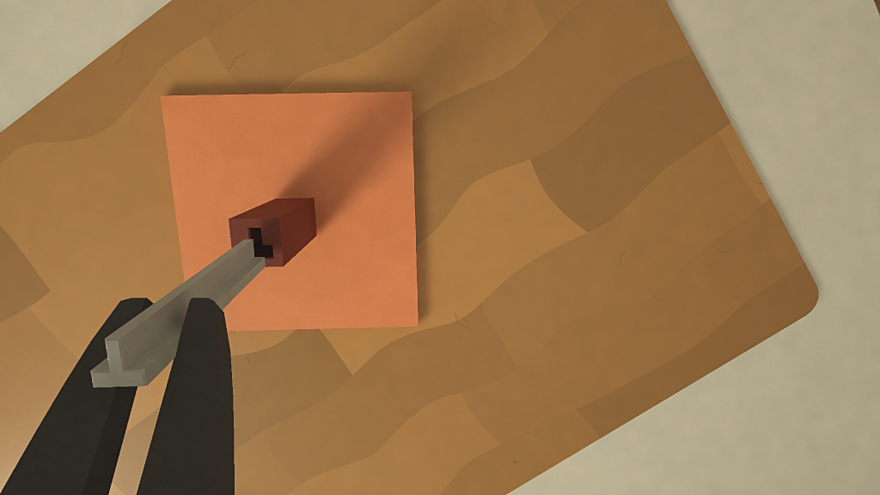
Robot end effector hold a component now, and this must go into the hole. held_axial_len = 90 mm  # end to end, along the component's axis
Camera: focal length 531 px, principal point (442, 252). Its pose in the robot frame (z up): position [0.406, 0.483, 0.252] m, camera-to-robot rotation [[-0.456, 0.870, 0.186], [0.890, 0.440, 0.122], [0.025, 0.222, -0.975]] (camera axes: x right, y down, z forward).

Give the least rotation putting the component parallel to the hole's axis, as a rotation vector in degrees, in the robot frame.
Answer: [2, 0, 0]

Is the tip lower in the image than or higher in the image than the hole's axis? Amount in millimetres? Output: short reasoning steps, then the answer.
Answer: Tip at (250, 252), hole at (256, 243)
Gap along the axis ≈ 3.0 mm
Pushed straight in, it lands at (253, 250)
Its miss has a component of 7.8 px toward the bottom of the picture
Scale that way ≈ 2.71 px/mm
Offset = 7.8 / 2.71 = 2.9 mm
=> Lower, 2.9 mm

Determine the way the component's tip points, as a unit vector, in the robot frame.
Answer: [0.00, -0.04, -1.00]

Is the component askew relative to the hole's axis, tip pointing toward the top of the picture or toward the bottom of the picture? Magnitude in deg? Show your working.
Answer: Tip at (250, 252)
50 mm back along its center line: (195, 297)
If it were straight, that would be at (188, 294)
The difference has a component of 2.9 px toward the bottom of the picture
At about 3.64 px/mm, that's 2.9 / 3.64 = 0.8 mm
Its tail end leans asin(0.8 / 50) = 1° that way, so its tip points toward the top of the picture
=> Up, 1 degree

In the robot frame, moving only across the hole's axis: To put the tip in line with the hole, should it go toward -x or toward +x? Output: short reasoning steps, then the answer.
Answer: Move to the right ≈ 1.4 mm, along [-0.46, 0.89, 0.00]
Move toward the bottom of the picture ≈ -2.9 mm, along [0.89, 0.46, 0.00]
x: 1.4 × -0.46 + -2.9 × 0.89 = -3.2 mm
=> -x

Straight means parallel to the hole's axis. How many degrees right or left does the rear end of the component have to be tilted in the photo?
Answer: 2° left.

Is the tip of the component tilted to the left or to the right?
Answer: The tip is tilted to the left.

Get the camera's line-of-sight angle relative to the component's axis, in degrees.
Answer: 21 degrees

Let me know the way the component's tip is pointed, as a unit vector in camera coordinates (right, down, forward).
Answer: [-0.06, -0.24, 0.97]
